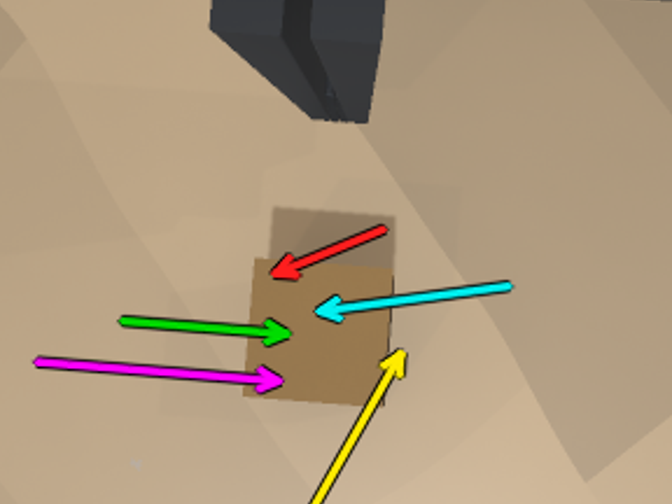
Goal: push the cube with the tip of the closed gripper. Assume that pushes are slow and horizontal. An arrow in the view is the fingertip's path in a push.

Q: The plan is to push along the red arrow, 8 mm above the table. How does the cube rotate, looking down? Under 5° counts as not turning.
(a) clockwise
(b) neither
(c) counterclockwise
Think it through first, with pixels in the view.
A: The push goes from (383, 229) to (275, 273).
In the view, it goes mostly left.
The center of mass is at (324, 337).
The push's line passes above the center of mass.
Pushing left, above the center of mass, turns it counterclockwise.
Answer: c
